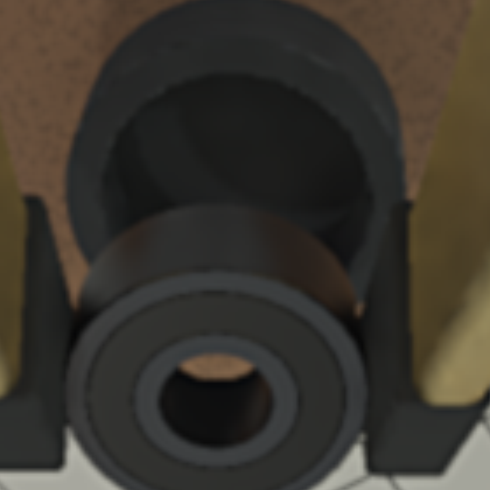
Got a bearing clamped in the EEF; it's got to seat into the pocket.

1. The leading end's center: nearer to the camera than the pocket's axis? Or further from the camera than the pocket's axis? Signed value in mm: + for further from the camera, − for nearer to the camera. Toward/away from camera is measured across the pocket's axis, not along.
5

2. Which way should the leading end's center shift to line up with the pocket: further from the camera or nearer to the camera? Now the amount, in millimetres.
nearer, 5 mm

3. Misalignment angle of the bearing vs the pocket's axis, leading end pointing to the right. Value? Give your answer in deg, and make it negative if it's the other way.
-4

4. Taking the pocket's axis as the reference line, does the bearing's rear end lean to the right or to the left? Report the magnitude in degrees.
right, 4°
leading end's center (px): x=217, y=334
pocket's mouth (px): x=234, y=206
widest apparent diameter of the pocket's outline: 270 px
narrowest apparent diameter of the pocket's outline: 243 px
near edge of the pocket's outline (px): x=251, y=77
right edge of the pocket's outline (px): x=368, y=225
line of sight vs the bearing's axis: 33°
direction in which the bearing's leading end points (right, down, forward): [-0.01, -0.65, 0.76]
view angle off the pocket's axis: 28°
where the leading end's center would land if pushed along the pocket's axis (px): x=229, y=240
